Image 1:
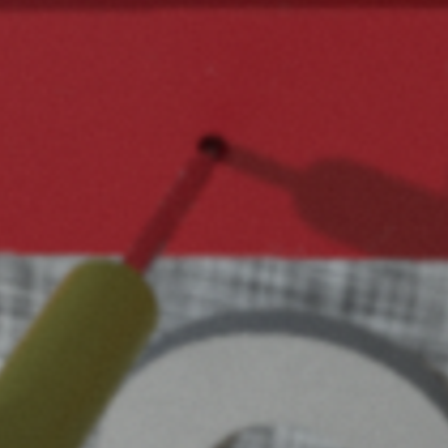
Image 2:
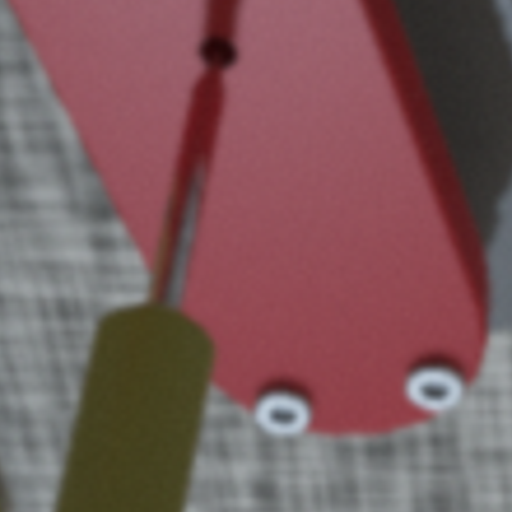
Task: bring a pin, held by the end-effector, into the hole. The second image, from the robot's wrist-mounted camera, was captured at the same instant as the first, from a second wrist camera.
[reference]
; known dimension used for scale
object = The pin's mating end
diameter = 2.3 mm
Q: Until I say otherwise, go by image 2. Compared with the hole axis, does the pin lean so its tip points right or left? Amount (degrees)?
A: 1.7° right
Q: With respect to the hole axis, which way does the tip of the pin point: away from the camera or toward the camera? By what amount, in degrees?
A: 7.1° toward
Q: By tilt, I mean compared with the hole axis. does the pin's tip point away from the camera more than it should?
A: no
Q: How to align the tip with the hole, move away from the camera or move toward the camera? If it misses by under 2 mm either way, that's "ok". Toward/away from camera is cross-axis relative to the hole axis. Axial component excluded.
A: ok
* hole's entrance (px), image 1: [213, 148]
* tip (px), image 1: [213, 149]
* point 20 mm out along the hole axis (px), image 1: [161, 288]
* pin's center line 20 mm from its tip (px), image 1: [133, 269]
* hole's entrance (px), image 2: [218, 52]
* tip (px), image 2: [217, 54]
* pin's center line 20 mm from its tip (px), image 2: [168, 280]
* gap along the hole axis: 0.2 mm
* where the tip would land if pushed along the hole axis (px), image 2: [217, 53]
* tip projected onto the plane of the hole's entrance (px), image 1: [213, 148]
